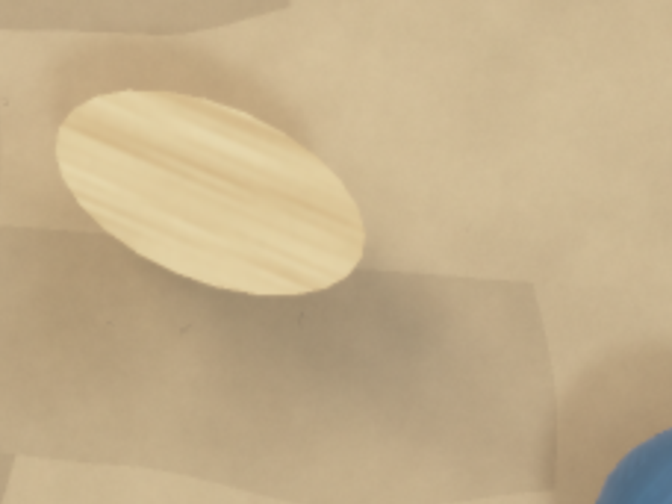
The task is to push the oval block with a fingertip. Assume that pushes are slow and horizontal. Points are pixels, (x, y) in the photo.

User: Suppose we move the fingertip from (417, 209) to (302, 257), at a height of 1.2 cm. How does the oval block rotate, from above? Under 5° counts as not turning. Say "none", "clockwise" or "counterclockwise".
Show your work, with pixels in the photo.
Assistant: In the photo, it goes mostly left.
The center of mass is at (207, 192).
The push's line passes below the center of mass.
Pushing left, below the center of mass, turns it clockwise.
Answer: clockwise
